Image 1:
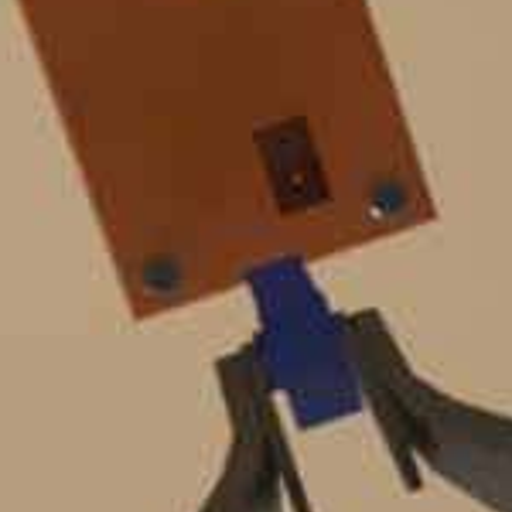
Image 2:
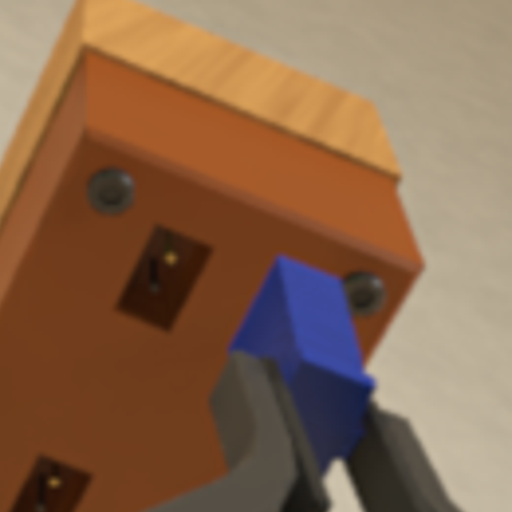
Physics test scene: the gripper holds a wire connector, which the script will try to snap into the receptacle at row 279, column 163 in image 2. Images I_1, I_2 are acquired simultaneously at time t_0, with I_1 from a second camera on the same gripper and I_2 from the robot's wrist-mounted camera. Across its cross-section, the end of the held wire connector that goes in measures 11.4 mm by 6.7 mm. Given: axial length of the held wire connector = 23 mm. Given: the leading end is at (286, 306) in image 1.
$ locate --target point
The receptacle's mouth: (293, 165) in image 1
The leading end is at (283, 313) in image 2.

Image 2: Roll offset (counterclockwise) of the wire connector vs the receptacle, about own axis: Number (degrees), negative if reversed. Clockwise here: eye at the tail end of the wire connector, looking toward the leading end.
1
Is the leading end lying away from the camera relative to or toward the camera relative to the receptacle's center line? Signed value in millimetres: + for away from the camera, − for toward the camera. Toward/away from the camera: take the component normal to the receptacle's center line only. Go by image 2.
-5
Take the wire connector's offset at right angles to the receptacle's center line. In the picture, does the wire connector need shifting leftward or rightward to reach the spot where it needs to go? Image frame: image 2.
It needs shifting leftward.
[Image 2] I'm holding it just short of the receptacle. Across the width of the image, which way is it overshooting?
To the right.
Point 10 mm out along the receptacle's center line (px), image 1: (303, 179)
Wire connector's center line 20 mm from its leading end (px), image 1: (308, 357)
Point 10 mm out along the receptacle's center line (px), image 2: (166, 320)
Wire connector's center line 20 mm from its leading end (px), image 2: (304, 416)
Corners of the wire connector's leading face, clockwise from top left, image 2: (277, 253), (339, 278), (288, 370), (227, 347)
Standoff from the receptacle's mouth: 22 mm
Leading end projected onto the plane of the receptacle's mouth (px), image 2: (264, 222)
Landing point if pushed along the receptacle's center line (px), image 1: (266, 262)
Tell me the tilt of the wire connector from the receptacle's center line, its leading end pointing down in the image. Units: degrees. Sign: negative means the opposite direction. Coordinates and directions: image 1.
0
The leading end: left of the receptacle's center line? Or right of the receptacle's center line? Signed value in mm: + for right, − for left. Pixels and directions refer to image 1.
-3
